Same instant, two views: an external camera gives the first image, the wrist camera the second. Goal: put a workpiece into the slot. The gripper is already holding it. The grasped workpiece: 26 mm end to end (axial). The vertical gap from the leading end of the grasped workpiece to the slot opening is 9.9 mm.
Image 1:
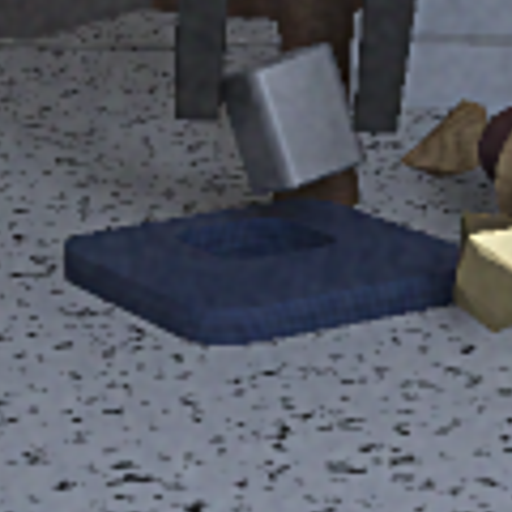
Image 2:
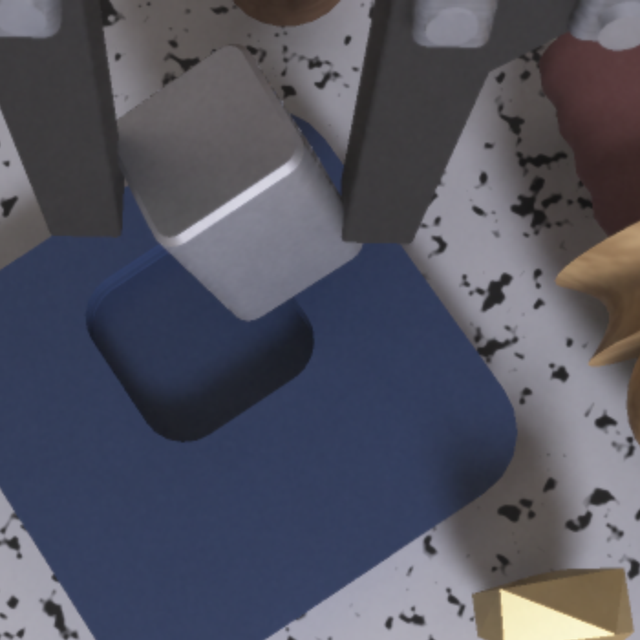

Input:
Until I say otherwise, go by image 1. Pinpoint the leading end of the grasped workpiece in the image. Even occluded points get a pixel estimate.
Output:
[310, 178]

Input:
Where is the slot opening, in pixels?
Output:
[254, 237]

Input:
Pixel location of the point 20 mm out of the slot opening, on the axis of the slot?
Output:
[253, 142]

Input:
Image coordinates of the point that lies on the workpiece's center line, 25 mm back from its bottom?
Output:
[272, 63]

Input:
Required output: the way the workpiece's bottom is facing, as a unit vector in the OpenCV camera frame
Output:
[0.33, 0.94, 0.11]

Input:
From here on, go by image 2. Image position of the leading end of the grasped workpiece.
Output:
[275, 233]

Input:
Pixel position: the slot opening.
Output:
[198, 328]

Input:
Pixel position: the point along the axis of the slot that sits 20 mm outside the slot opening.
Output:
[183, 290]

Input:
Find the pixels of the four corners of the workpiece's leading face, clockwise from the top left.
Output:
[192, 220], [304, 145], [364, 247], [246, 323]

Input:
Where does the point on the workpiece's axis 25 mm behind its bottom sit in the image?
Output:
[202, 143]

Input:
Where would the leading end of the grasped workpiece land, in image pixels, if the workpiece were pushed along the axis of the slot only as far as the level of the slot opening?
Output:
[278, 255]

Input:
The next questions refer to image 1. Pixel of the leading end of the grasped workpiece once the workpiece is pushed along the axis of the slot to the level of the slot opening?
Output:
[310, 224]

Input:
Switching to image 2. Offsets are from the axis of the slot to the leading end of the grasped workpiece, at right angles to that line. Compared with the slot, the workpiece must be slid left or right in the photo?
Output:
Left

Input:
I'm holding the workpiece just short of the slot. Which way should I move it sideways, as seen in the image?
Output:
Left.

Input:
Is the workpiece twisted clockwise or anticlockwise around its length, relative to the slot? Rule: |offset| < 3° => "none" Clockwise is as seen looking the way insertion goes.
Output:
clockwise

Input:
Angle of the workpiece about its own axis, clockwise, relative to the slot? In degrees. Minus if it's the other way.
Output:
5.8

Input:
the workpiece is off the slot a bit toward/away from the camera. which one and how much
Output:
away, 7.5 mm

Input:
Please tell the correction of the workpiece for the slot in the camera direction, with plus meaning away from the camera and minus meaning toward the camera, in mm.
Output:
-7.5 mm

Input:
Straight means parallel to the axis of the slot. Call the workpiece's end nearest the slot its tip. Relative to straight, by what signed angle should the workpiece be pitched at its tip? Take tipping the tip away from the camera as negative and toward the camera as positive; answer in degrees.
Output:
-11.7°

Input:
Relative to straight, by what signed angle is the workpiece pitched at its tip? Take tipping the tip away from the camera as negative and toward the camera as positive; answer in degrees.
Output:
+11.7°

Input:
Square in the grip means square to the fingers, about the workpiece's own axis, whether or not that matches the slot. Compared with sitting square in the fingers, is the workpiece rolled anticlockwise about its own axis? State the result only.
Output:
yes

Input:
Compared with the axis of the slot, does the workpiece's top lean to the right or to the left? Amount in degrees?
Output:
left, 15.4°

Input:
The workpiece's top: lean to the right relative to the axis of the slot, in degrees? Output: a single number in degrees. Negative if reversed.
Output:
-15.4

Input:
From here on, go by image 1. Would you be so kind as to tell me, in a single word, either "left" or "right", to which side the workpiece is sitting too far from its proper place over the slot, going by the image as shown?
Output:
right

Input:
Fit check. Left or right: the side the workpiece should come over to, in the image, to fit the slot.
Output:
Left

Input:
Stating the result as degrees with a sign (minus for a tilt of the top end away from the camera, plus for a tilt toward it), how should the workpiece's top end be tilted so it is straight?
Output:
+7.9°

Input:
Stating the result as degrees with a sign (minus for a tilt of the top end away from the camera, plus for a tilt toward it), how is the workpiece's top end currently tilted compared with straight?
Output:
-7.9°
